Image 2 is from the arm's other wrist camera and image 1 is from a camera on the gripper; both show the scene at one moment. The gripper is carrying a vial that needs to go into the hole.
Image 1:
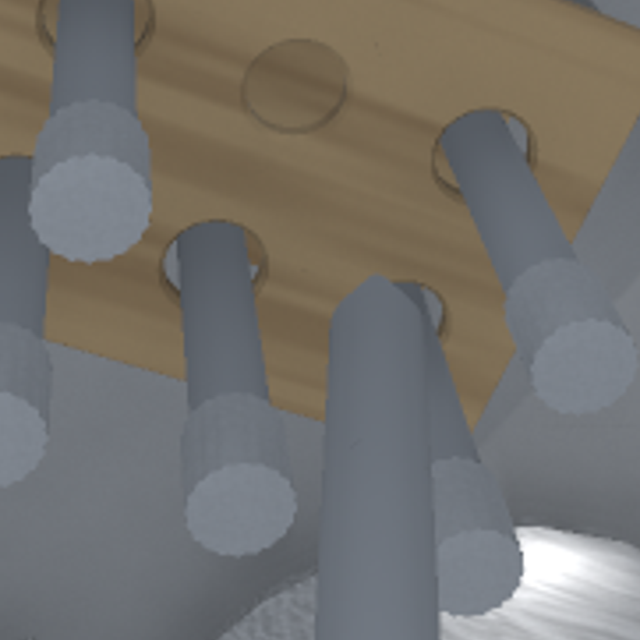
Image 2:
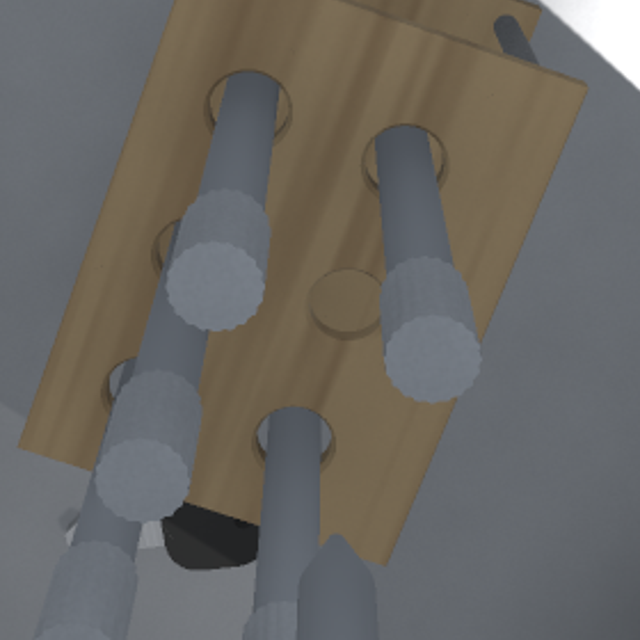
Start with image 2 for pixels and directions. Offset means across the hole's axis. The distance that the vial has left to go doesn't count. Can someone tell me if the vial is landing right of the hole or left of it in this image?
It's landing left of it.
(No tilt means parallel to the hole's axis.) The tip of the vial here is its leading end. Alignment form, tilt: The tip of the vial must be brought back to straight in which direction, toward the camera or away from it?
The tip must be brought back 9° toward the camera.
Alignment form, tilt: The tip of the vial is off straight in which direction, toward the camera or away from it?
The tip is off straight by 9° away from the camera.
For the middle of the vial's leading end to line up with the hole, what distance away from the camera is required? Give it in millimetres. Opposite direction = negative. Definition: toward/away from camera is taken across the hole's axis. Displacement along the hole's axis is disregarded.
-3.7
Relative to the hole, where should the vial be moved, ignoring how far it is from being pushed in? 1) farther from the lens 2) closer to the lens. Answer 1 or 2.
2
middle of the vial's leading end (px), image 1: [376, 284]
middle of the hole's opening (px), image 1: [297, 91]
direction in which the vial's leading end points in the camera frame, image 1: [0.00, -0.29, 0.96]
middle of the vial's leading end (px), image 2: [336, 542]
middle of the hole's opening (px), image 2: [348, 308]
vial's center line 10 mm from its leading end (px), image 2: [337, 602]
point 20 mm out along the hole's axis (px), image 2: [350, 392]
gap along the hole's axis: 42.4 mm
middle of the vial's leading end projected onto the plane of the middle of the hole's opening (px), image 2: [335, 328]
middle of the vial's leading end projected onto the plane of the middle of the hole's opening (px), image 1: [325, 107]
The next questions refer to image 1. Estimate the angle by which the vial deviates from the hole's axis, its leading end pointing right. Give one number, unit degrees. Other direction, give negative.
+8
